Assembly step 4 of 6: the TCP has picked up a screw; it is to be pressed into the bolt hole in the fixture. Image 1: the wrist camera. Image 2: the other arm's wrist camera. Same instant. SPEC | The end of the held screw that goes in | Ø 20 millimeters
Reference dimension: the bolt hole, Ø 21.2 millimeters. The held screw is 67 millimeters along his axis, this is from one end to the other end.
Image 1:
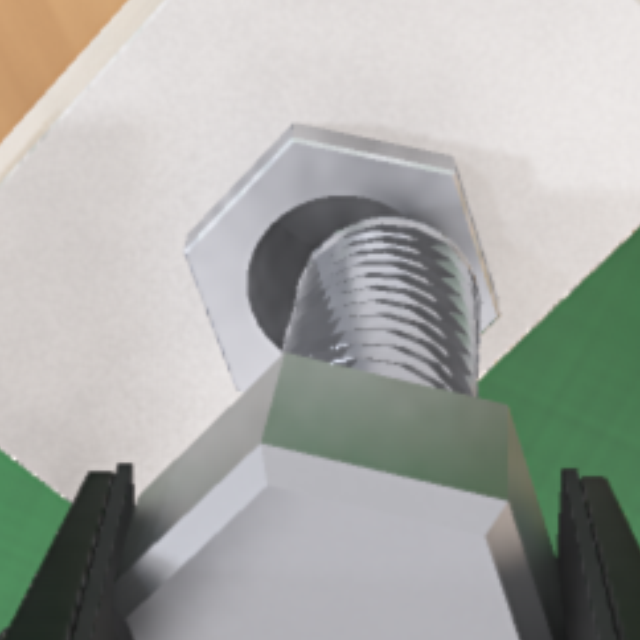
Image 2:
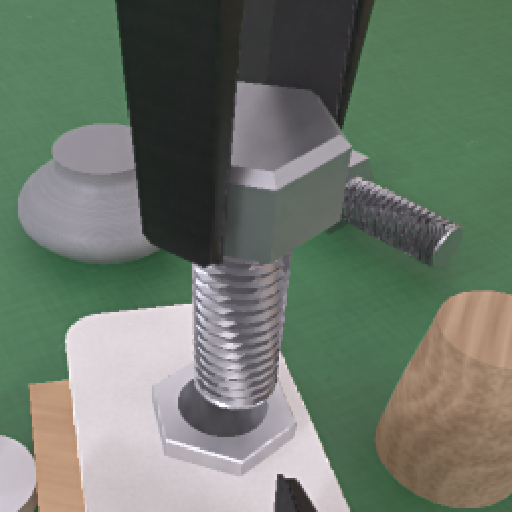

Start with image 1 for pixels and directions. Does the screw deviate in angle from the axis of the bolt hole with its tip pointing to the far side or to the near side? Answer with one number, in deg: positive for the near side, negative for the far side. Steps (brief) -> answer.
Tip at (390, 297)
50 mm back along its center line: (353, 542)
If it were straight, that would be at (400, 546)
The difference has a component of 2.8 px to the near side
At about 10.55 px/mm, that's 2.8 / 10.55 = 0.3 mm
Its back end leans asin(0.3 / 50) = 0° that way
Answer: 0

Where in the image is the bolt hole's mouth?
(343, 285)

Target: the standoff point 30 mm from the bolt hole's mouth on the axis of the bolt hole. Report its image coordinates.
(340, 412)

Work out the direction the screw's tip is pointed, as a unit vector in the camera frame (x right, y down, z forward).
[0.08, -0.36, 0.93]

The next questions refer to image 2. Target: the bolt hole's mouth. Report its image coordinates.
(222, 403)

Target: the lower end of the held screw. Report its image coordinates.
(235, 380)

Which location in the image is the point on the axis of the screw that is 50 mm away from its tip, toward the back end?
(243, 205)

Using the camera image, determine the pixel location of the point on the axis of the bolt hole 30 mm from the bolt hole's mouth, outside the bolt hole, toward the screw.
(232, 305)

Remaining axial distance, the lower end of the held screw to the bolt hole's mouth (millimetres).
3.6 mm

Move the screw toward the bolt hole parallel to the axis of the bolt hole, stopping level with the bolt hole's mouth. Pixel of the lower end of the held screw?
(234, 390)

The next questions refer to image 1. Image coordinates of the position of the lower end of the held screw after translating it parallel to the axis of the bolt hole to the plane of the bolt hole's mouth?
(390, 284)

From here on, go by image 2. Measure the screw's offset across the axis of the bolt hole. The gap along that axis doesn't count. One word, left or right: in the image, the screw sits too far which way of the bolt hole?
right

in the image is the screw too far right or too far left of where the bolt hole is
too far right
